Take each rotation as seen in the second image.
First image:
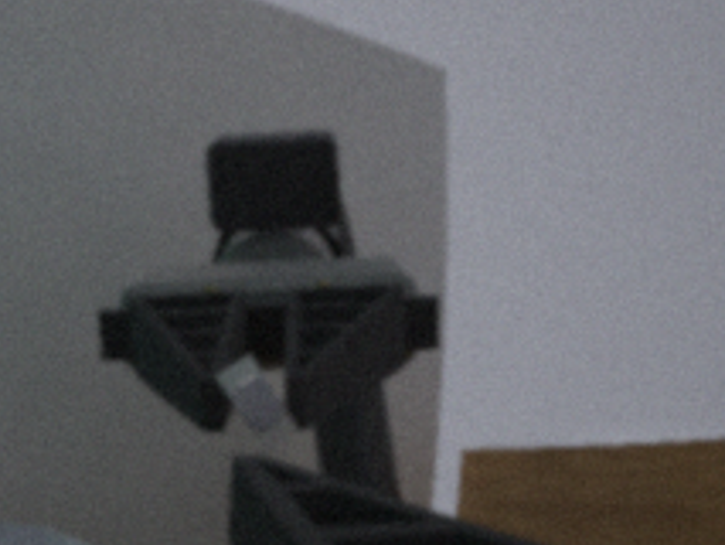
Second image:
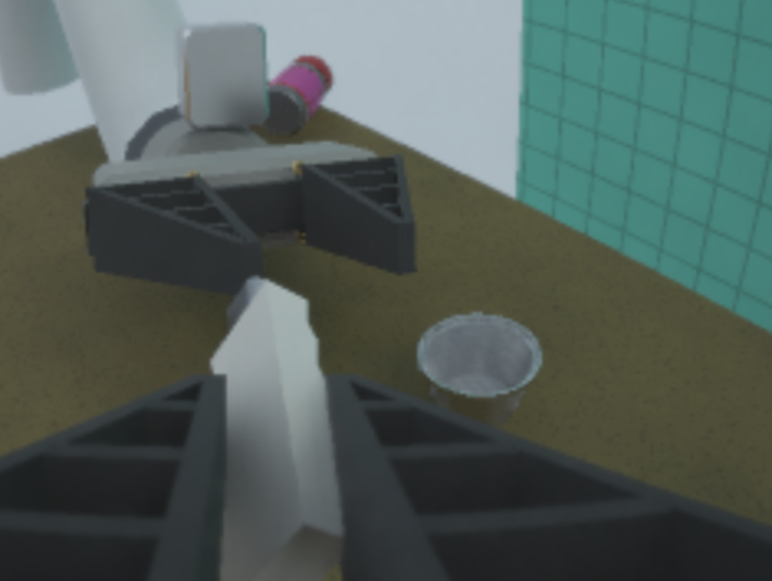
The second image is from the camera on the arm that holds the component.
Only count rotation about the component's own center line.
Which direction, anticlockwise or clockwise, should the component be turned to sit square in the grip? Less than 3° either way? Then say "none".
anticlockwise
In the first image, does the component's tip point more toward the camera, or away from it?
toward
